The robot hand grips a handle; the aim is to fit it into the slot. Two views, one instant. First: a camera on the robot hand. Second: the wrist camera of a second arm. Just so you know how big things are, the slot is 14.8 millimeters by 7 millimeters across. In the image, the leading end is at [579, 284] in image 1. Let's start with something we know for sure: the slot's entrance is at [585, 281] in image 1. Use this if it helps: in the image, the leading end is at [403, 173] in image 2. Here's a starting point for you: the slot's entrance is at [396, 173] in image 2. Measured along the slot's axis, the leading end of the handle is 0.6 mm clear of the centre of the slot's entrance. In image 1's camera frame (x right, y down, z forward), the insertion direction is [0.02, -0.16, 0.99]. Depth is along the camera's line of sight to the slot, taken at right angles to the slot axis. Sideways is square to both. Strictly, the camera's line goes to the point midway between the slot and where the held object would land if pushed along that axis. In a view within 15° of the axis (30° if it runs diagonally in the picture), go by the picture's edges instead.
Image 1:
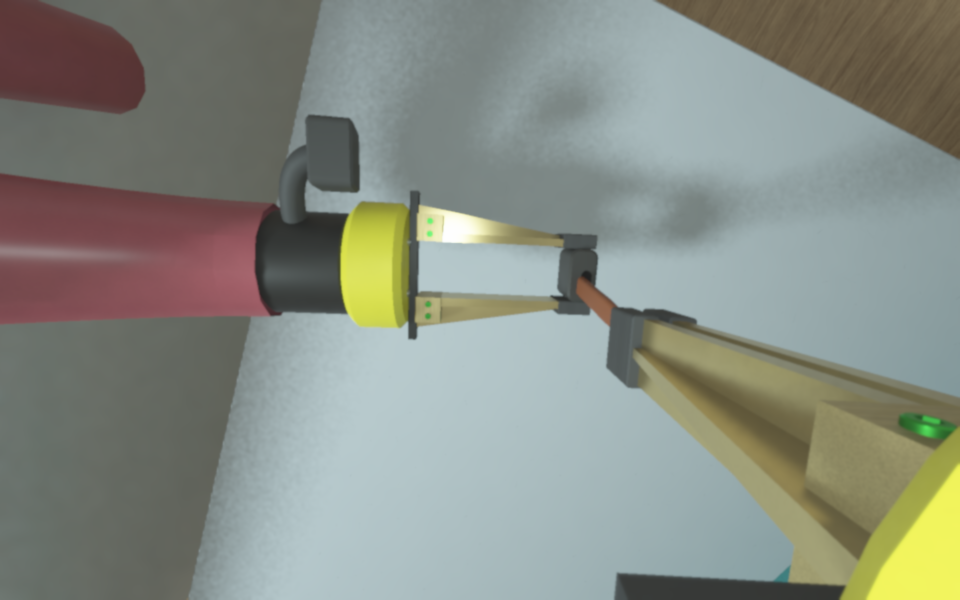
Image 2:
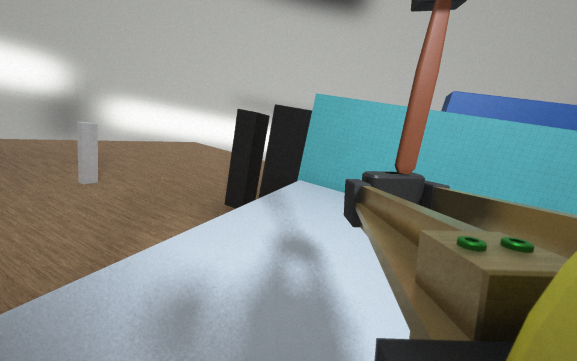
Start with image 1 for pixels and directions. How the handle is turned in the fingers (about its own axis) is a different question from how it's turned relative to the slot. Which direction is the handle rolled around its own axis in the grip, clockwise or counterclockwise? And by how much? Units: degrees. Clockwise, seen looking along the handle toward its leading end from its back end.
0°

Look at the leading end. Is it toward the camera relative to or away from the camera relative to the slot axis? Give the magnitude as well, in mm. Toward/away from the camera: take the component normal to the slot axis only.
3 mm toward

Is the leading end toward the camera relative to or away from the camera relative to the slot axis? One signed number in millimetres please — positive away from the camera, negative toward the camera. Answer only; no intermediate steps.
-3

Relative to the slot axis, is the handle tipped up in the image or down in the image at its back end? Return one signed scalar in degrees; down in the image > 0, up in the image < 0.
6

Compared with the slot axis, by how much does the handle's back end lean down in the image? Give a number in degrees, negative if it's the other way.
6

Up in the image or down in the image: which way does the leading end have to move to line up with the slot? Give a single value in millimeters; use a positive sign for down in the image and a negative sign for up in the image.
-3

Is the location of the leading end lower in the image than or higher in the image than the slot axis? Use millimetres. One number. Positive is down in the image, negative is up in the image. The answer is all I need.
3

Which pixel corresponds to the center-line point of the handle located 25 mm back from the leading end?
[589, 294]

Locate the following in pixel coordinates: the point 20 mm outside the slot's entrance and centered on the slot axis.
[594, 285]

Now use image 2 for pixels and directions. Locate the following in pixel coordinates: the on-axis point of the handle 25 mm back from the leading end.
[412, 132]

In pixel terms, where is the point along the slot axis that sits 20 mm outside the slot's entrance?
[400, 141]

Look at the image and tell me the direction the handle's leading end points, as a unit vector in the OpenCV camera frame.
[-0.12, 0.97, 0.20]

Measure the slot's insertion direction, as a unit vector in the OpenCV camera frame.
[-0.02, 0.98, 0.20]

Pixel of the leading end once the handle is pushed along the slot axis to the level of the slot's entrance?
[403, 174]

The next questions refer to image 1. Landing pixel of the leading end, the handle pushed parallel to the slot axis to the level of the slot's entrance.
[579, 284]

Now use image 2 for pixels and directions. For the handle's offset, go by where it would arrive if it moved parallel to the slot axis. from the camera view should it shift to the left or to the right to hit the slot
to the left

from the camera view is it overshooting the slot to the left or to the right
to the right
